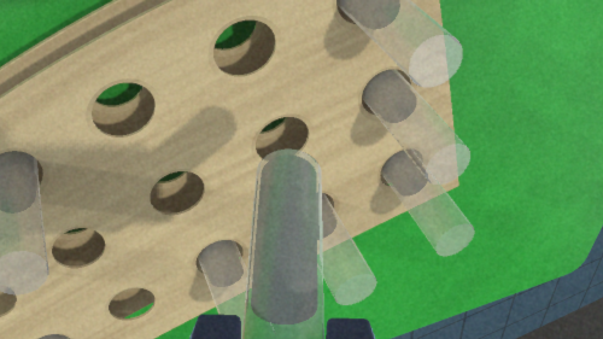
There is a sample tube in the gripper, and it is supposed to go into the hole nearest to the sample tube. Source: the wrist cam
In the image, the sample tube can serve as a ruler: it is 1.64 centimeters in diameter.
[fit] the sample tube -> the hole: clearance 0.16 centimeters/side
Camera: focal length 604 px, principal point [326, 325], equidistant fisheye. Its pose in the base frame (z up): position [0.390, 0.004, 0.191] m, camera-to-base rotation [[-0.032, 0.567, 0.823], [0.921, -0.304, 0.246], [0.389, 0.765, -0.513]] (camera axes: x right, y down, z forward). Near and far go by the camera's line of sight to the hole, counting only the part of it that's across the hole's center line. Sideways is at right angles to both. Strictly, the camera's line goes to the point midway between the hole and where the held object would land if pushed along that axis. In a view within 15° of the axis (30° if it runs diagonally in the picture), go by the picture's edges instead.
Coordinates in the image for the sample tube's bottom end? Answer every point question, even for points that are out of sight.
[289, 171]
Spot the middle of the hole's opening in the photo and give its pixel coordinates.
[246, 50]
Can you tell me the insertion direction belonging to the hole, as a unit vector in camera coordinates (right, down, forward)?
[-0.39, -0.77, 0.51]
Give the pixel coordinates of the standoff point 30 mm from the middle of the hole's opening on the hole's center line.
[279, 100]
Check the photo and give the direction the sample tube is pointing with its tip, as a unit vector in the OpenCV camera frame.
[-0.02, -0.83, 0.56]
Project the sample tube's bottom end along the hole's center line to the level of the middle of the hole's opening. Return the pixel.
[235, 80]
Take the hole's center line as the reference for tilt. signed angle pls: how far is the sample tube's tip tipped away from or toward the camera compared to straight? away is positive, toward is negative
+9°
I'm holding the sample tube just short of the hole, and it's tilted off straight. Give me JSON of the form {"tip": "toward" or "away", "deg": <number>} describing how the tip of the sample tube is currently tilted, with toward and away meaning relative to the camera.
{"tip": "away", "deg": 9}
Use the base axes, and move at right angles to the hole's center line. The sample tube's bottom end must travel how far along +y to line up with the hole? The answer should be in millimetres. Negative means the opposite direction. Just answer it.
4.0
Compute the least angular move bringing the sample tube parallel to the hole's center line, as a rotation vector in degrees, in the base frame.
[-22, 0, 0]
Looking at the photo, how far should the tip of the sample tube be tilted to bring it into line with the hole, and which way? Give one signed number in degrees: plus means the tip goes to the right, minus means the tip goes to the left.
-20°
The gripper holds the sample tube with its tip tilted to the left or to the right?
The tip is tilted to the right.
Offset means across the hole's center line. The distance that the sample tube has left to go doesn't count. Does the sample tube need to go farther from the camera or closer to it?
Closer to the camera, by 7.4 mm.
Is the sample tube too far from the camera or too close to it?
Too far from the camera, by 7.4 mm.
